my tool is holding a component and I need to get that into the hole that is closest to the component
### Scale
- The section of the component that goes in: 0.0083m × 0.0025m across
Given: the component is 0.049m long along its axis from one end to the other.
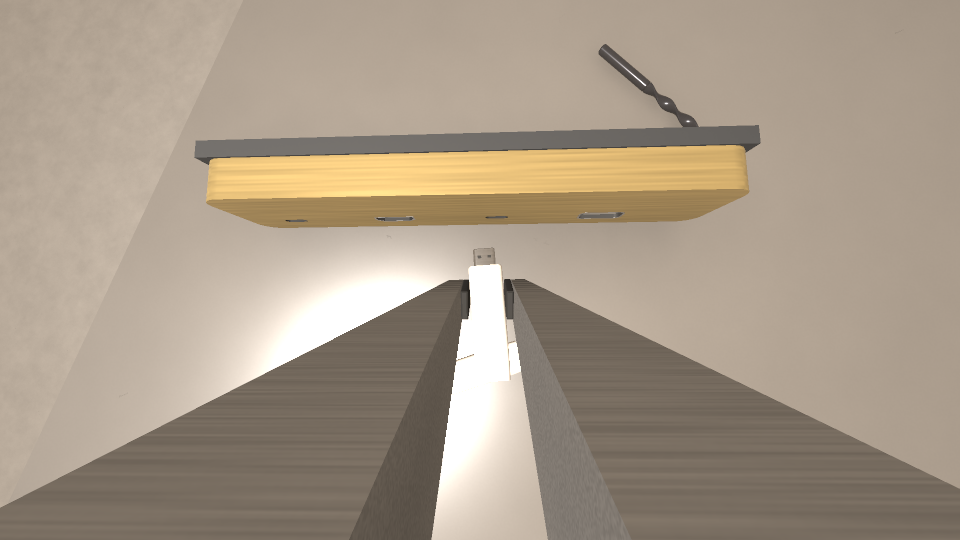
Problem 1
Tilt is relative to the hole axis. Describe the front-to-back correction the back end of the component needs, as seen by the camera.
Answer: Leaning away from the camera
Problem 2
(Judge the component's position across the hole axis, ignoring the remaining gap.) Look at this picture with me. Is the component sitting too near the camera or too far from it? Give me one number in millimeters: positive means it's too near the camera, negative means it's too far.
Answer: +2.4 mm
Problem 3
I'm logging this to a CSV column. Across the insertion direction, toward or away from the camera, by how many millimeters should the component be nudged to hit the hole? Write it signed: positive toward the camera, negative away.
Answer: -2.4
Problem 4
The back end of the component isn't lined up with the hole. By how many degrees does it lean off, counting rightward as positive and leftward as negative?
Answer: +4°
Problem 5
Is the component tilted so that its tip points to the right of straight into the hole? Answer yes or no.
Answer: no
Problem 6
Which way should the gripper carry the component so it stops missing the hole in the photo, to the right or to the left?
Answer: It should carry it to the right.
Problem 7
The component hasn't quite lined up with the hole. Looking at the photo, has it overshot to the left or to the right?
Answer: It has overshot to the left.
